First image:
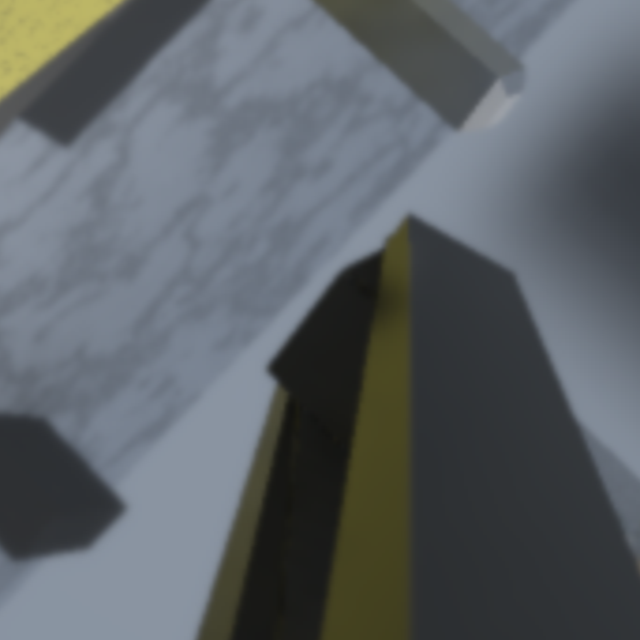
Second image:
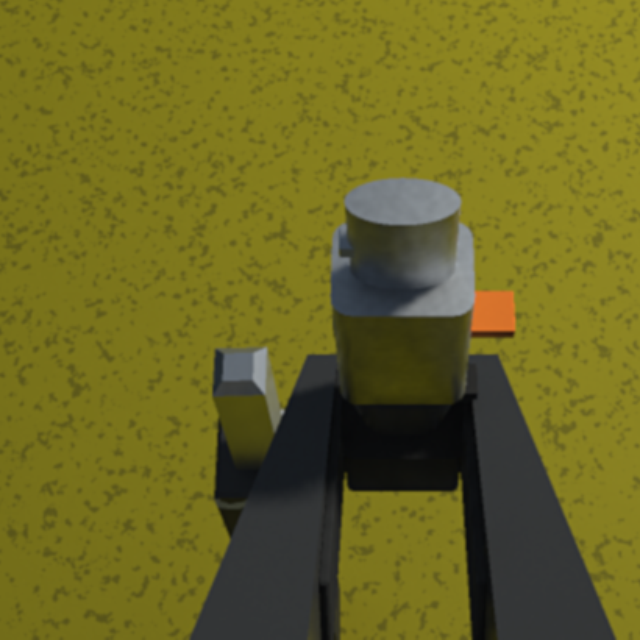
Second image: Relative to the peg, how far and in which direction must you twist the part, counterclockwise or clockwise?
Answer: Twist it 2° counterclockwise.

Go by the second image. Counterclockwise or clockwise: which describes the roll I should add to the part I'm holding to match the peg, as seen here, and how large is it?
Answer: Counterclockwise, 2°.

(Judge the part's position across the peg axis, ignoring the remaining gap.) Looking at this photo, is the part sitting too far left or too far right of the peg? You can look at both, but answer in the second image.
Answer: It's sitting too far right.

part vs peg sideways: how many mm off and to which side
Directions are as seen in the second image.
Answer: 16 mm, right

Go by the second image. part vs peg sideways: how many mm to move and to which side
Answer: 16 mm, left

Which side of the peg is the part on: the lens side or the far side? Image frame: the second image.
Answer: the lens side

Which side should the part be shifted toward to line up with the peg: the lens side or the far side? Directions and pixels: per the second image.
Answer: the far side
